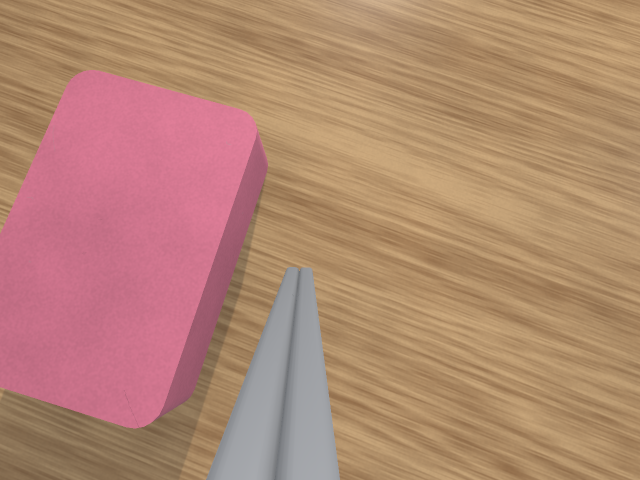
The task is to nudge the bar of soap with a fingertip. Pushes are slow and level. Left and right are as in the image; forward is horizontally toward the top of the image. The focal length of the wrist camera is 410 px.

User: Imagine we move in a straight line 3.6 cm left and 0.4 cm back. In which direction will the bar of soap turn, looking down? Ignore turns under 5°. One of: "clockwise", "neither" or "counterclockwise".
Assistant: clockwise

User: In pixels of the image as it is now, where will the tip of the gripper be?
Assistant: (158, 301)
